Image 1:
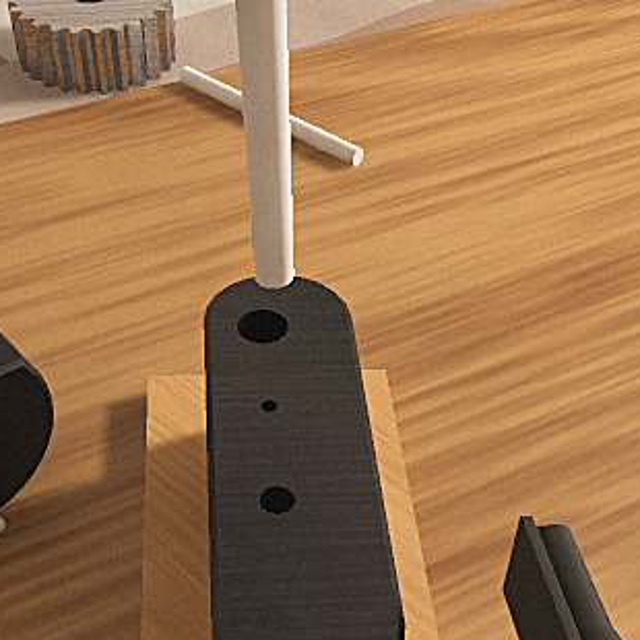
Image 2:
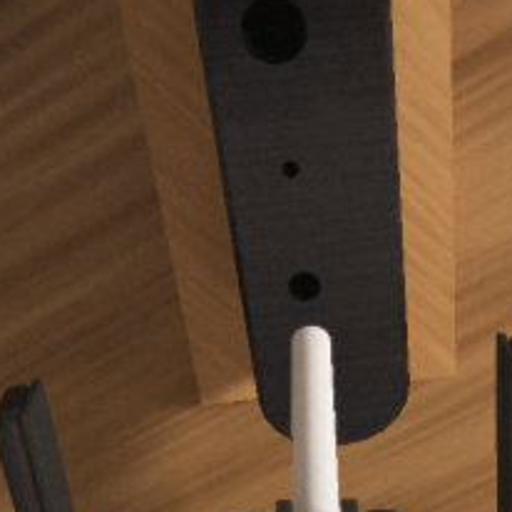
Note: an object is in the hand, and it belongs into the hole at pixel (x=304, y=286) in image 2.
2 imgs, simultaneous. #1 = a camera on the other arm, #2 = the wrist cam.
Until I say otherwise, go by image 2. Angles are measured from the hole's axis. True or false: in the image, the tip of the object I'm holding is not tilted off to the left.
True
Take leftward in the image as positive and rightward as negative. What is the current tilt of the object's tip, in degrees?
-3°
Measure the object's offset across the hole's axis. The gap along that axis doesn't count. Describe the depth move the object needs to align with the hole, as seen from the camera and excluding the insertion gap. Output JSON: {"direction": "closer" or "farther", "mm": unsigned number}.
{"direction": "farther", "mm": 9.6}
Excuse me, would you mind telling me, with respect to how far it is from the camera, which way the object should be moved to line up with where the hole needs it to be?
Farther from the camera
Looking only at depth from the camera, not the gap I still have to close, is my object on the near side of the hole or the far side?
It's on the near side.
